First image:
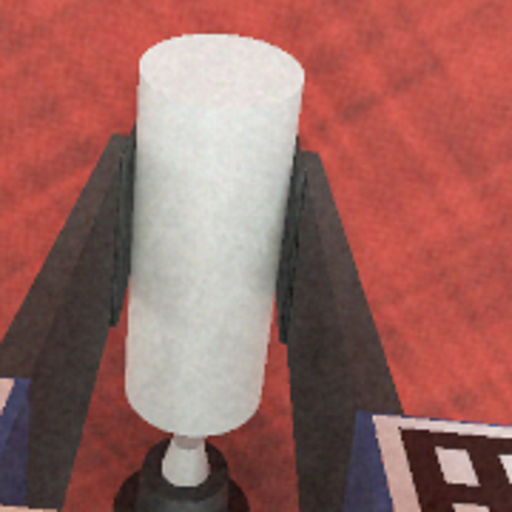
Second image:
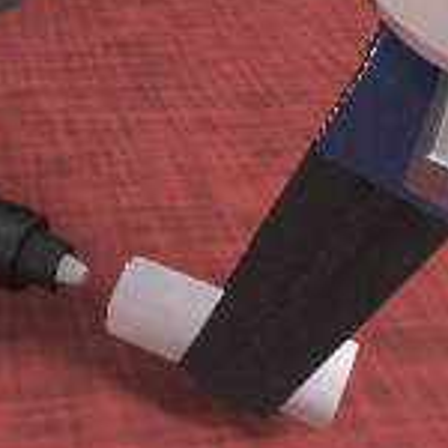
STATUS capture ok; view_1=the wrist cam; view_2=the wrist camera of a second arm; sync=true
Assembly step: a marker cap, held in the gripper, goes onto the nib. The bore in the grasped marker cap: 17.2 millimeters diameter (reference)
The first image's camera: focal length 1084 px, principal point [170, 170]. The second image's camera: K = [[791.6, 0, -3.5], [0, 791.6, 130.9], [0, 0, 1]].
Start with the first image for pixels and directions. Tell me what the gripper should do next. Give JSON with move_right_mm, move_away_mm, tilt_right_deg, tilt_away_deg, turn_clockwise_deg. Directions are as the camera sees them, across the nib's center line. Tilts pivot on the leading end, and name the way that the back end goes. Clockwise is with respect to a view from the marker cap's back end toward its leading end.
{"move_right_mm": -0.2, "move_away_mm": 0.1, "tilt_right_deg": 0, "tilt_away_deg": 0, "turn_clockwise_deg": 0}
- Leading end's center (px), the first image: [193, 387]
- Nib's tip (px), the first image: [187, 439]
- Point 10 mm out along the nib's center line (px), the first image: [191, 393]
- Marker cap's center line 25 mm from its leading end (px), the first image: [204, 258]
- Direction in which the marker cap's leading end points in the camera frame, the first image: [-0.06, 0.84, 0.53]
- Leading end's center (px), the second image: [123, 293]
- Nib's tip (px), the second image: [84, 277]
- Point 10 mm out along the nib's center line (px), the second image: [119, 291]
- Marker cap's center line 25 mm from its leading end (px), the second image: [216, 333]
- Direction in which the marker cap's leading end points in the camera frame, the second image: [-0.84, -0.30, 0.45]
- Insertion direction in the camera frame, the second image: [-0.85, -0.29, 0.45]
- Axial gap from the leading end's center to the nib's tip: 11.4 mm
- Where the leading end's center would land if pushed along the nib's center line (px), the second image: [84, 277]
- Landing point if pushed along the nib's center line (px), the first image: [188, 439]
